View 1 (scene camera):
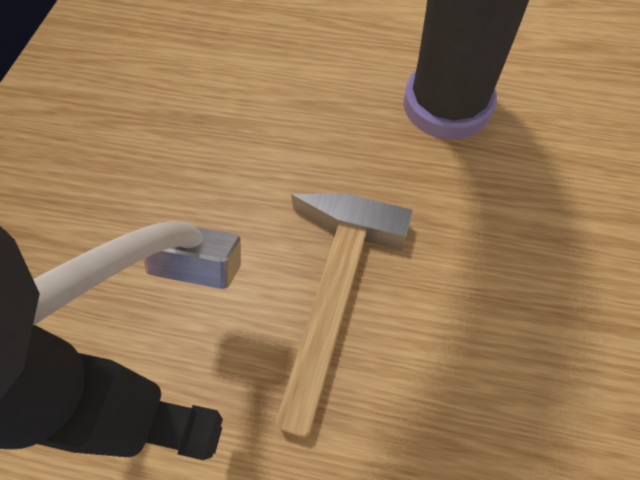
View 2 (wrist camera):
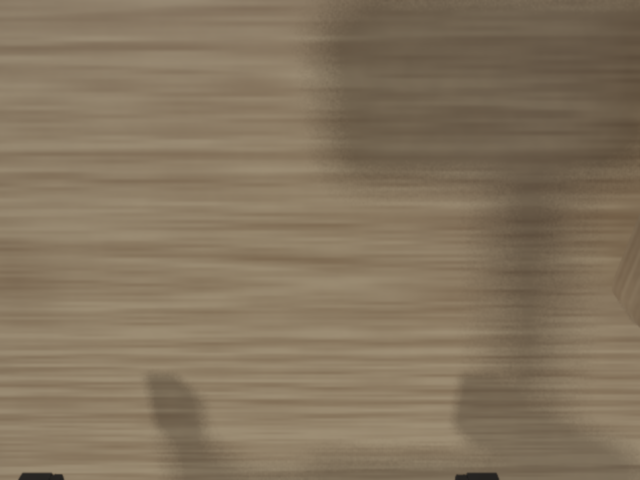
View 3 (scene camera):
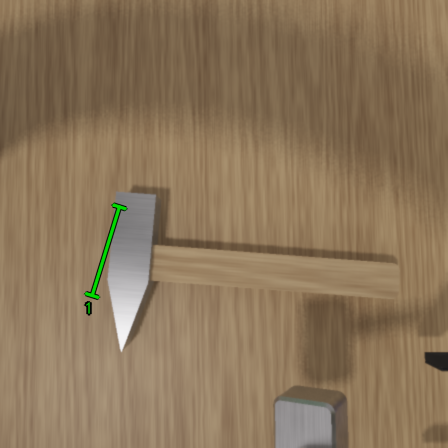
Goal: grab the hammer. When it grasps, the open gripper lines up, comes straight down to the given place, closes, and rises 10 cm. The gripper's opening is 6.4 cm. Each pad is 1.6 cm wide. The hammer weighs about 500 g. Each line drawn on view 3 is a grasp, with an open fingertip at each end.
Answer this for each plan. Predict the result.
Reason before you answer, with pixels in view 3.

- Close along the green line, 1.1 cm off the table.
Open fingertips: [92, 295] and [119, 206]
Way in: a finger hits the hammer at [125, 206].
Answer: A finger hits the hammer on the way in.
